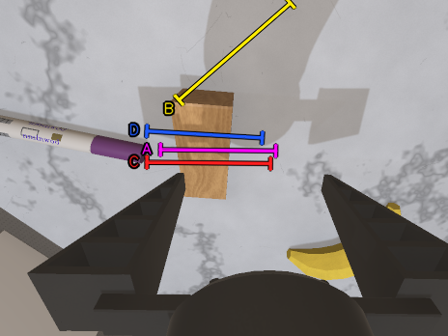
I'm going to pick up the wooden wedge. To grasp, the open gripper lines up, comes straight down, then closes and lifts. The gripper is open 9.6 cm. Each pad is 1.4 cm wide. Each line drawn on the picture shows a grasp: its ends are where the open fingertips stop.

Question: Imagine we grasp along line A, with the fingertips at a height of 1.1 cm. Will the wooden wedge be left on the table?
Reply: No.
